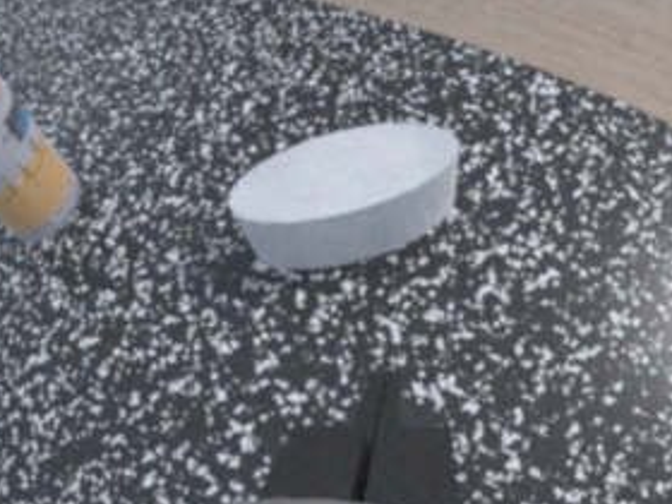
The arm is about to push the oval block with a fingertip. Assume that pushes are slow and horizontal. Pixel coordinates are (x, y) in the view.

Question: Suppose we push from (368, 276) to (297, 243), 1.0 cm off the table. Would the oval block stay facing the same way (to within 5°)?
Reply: No
